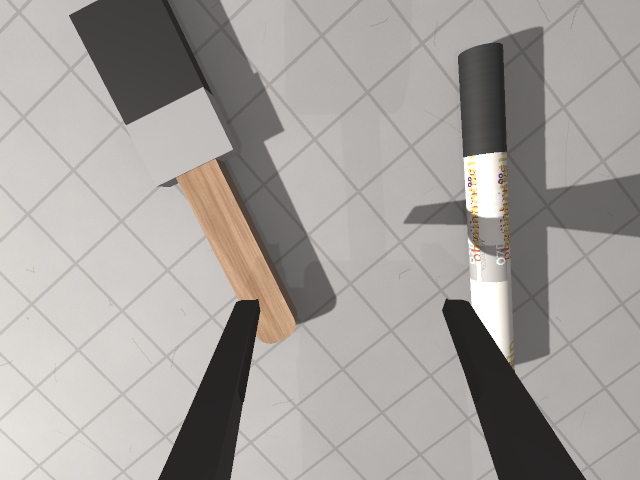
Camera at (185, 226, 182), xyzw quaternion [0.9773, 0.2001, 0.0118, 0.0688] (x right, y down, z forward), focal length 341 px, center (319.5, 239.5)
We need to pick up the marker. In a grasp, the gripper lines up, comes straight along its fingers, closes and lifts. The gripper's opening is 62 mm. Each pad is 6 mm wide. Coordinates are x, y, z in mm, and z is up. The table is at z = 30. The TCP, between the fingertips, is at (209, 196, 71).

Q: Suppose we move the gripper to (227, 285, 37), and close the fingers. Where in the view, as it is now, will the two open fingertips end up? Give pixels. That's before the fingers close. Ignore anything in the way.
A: (397, 98) and (550, 97)

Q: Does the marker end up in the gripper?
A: Yes.
